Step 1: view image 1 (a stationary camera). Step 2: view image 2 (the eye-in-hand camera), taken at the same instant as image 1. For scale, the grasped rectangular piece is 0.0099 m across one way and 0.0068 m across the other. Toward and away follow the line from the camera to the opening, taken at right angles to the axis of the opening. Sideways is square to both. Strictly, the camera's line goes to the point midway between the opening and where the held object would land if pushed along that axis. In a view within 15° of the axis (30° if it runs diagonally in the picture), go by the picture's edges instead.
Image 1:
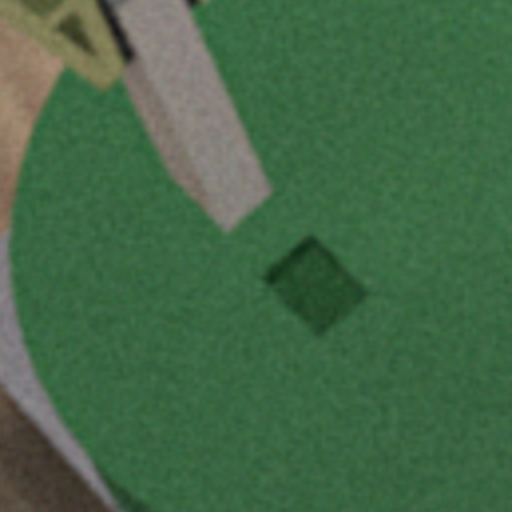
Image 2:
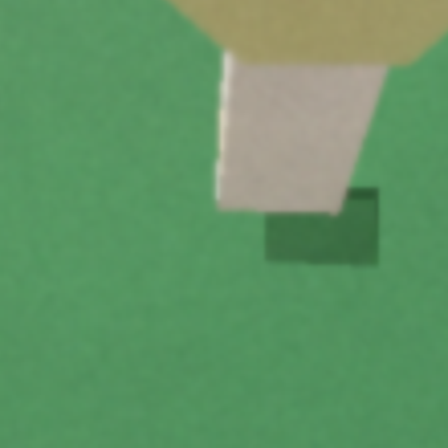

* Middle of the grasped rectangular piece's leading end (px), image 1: [221, 184]
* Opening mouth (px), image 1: [314, 285]
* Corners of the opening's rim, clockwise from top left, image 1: [259, 276], [311, 232], [370, 294], [318, 339]
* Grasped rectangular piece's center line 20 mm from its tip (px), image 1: [184, 107]
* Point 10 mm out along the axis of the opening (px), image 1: [299, 251]
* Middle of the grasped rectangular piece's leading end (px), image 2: [278, 171]
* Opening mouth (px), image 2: [322, 224]
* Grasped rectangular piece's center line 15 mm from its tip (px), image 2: [291, 105]
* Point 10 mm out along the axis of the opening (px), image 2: [331, 193]
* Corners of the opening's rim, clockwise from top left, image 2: [266, 182], [379, 188], [377, 267], [263, 261]
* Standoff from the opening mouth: 25 mm
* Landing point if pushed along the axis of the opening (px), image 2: [262, 253]
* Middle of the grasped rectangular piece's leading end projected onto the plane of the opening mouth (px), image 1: [263, 271]
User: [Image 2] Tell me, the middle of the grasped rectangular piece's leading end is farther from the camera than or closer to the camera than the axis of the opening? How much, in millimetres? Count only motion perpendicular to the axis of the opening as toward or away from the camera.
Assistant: 4 mm closer
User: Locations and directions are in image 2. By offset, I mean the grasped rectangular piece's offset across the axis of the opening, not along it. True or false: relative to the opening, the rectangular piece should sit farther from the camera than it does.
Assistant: True
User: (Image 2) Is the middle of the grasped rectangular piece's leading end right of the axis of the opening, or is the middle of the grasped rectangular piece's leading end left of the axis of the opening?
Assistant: Left
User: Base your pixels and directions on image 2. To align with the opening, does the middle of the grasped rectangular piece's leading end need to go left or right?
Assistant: Right
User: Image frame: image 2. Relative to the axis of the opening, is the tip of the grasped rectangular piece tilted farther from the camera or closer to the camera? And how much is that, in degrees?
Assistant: 0°
